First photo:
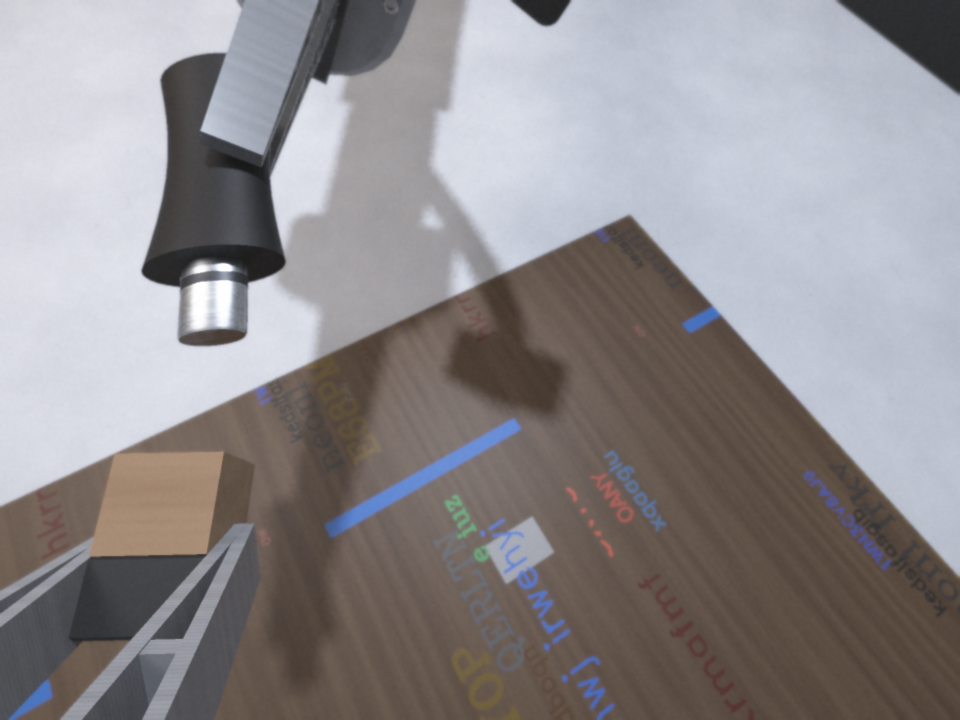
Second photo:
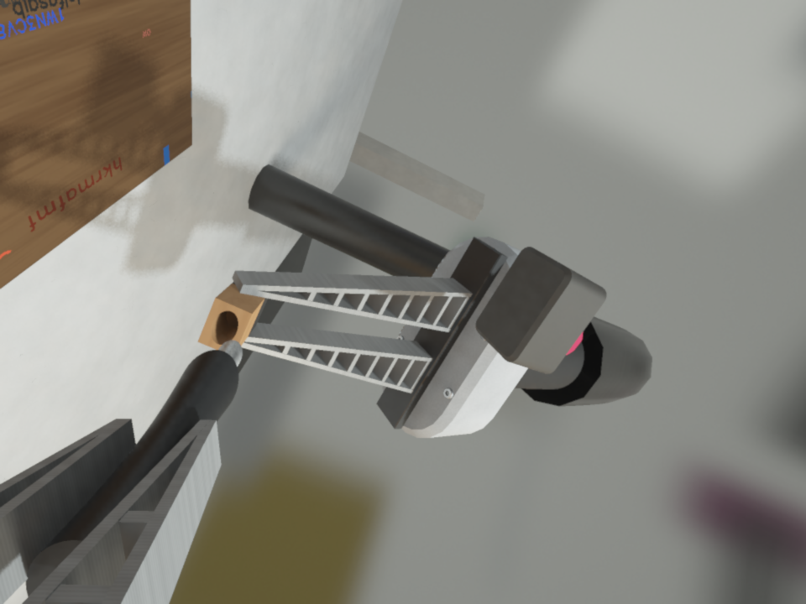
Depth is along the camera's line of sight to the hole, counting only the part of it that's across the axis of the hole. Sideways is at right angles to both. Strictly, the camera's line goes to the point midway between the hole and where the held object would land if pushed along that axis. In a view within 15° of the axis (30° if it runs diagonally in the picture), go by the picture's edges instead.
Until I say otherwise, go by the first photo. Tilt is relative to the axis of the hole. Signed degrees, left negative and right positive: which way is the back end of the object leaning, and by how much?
-7°
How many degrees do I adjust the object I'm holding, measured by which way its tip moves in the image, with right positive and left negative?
-7°
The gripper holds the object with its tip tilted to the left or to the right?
The tip is tilted to the right.
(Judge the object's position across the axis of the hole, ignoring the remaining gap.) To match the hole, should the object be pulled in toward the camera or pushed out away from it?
Pushed out
